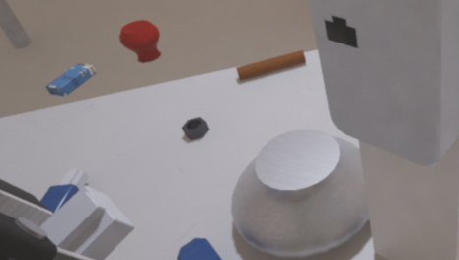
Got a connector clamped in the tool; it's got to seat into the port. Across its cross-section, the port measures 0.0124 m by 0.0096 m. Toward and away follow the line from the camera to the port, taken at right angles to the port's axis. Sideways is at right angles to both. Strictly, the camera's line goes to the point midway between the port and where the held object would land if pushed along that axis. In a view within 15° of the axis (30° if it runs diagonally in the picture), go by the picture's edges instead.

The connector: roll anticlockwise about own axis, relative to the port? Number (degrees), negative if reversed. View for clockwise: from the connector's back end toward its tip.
-11
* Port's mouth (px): [341, 34]

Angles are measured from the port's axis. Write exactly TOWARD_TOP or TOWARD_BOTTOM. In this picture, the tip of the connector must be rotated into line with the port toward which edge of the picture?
TOWARD_BOTTOM

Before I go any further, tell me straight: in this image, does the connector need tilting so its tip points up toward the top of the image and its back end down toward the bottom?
No
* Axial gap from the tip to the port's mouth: 0.0780 m

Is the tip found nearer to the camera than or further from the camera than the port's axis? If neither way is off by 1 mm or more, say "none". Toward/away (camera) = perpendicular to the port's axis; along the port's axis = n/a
none

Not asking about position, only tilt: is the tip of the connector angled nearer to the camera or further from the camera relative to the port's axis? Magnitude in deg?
20° nearer

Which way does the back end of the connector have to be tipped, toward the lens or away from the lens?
Toward the lens

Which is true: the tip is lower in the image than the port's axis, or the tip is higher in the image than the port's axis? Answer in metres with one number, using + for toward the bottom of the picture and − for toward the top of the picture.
-0.0002
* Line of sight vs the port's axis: 49°
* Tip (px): [110, 206]
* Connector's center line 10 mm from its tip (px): [69, 246]
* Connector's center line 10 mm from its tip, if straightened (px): [61, 242]
